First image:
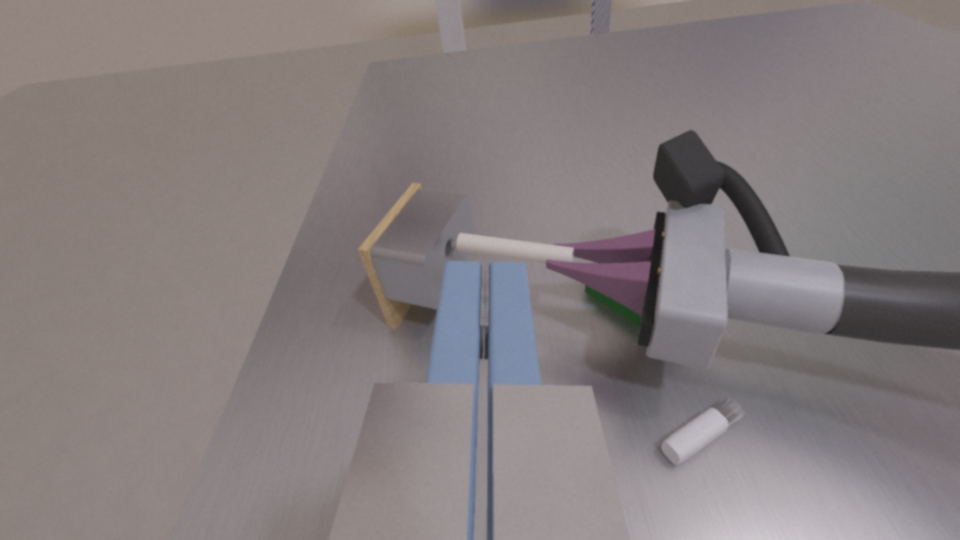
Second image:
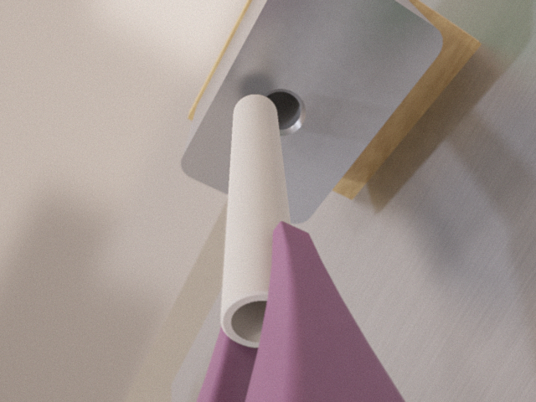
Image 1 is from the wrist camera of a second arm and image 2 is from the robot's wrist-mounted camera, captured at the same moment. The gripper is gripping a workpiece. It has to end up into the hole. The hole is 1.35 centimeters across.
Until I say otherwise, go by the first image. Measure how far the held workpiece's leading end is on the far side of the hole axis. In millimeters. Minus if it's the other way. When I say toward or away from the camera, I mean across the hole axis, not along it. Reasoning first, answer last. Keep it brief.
The first image: leading end at (459, 242), hole at (449, 248)
The second image: leading end at (255, 115), hole at (280, 113)
Let g be the gap along the axis, d the offset away from the first image's camera, and s the offset downward in the first image
s ≈ -5.9 mm
In the first image it looks 6.4 mm out along the axis: 0.92 g + 0.39 d = 6.4
In the second image it looks -7.4 mm across the axis (right is positive): 0.97 d + 0.23 s = -7.4
Solving: g = 9.6 mm, d = -6.2 mm
So: -6.2
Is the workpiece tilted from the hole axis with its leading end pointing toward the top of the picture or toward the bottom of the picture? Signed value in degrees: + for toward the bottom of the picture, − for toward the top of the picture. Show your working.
Leading end at (459, 242)
50 mm back along its center line: (527, 251)
If it were straight, that would be at (527, 252)
The difference has a component of 1.2 px toward the top of the picture
At about 1.46 px/mm, that's 1.2 / 1.46 = 0.8 mm
Its tail end leans asin(0.8 / 50) = 1° that way, so its leading end points toward the bottom of the picture
So: +1
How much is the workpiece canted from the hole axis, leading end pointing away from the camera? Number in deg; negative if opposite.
-2
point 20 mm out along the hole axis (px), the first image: (474, 252)
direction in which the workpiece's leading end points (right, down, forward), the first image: [-0.95, -0.14, 0.27]
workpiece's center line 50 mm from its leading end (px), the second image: (258, 212)
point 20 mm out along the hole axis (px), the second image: (281, 143)
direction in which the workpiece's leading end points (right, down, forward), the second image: [-0.03, -0.56, 0.83]
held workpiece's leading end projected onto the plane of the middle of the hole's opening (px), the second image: (256, 102)
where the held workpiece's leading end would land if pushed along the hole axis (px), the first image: (447, 240)
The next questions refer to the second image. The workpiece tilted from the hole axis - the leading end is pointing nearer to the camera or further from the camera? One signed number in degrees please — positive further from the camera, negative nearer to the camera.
+2
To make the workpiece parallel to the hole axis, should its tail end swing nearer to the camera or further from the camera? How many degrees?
further, 2°
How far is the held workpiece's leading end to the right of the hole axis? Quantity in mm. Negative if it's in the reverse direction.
-7.7
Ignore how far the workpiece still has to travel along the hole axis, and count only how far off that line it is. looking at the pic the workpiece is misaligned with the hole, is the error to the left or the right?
to the left
